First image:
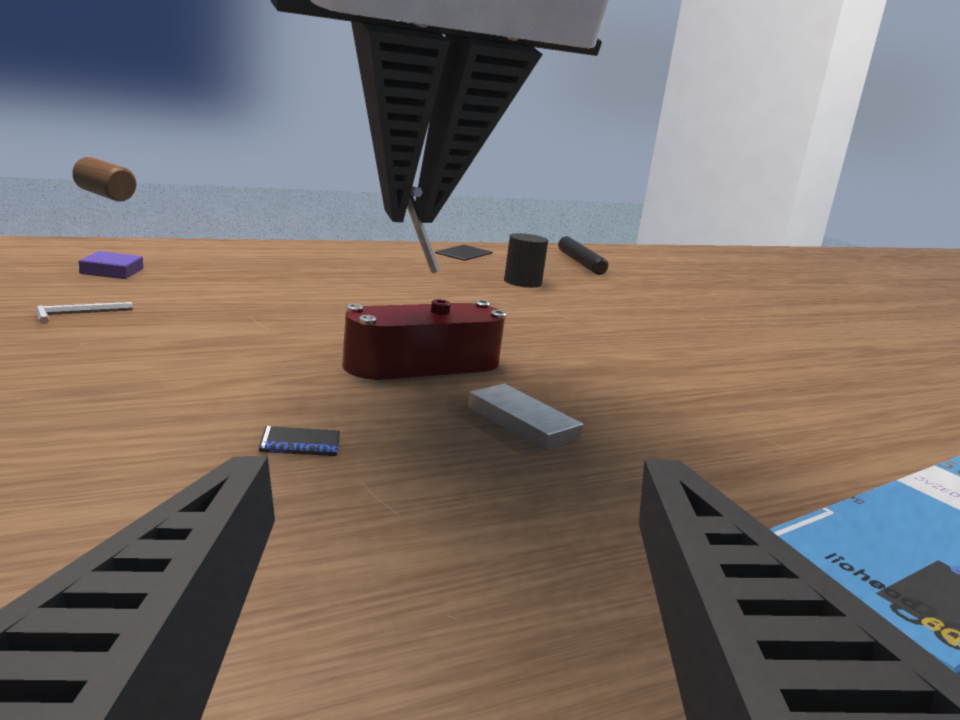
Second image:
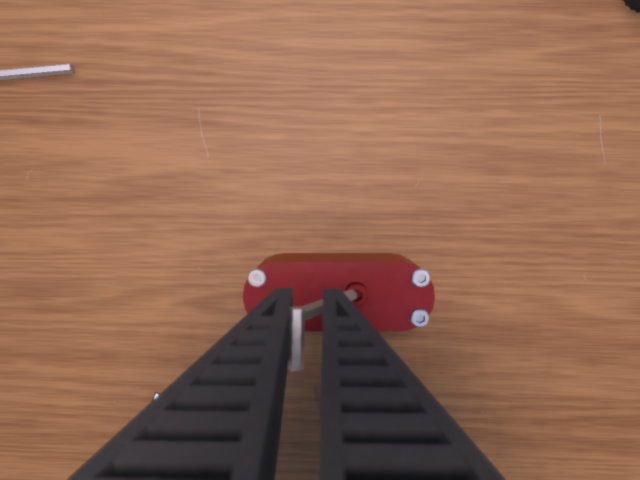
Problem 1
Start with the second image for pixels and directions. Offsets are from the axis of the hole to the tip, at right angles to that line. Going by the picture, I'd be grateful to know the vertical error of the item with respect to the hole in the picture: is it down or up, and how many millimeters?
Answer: Up, 3.3 mm

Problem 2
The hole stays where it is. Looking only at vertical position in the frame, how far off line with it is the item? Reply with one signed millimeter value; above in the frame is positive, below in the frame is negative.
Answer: +3.3 mm

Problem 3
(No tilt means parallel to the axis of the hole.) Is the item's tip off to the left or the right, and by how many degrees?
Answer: The right, 24.7°

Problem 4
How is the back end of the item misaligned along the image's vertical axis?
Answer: Tilted up

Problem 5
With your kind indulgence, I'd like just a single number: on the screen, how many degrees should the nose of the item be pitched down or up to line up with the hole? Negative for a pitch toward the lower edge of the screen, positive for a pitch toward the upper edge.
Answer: +4.8°

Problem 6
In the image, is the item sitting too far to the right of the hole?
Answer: No
